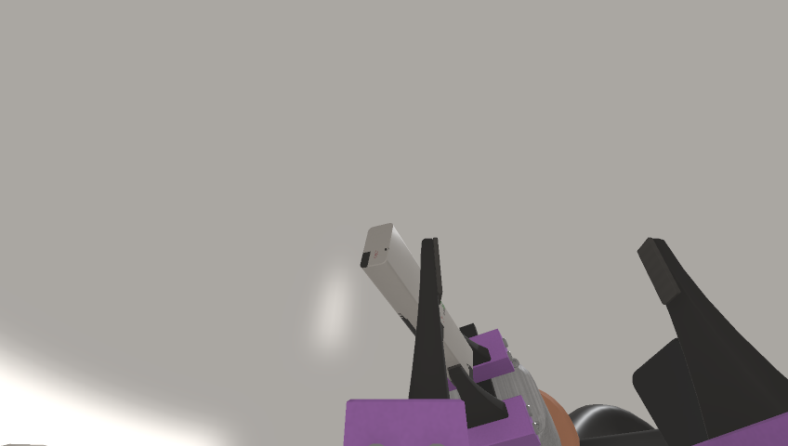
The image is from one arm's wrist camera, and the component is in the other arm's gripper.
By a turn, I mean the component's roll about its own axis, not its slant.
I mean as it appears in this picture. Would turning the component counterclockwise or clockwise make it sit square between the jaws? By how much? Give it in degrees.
counterclockwise, 14°
